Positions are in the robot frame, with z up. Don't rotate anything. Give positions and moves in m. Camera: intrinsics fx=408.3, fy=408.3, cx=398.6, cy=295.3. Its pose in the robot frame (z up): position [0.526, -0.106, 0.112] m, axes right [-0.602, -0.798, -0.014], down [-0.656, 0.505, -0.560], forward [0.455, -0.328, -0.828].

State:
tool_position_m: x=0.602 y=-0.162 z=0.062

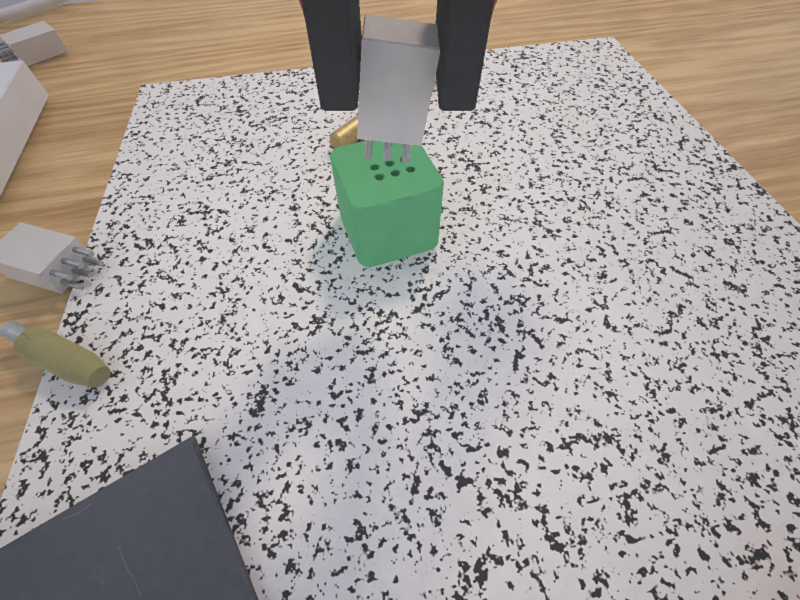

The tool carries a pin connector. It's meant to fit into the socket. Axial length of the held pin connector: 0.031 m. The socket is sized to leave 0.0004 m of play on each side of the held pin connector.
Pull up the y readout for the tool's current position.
-0.162

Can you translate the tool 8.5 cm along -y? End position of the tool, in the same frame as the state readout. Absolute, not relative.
x=0.602 y=-0.247 z=0.062

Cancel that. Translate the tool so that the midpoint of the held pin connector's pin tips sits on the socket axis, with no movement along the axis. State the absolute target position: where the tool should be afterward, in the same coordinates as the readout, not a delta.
x=0.610 y=-0.169 z=0.062
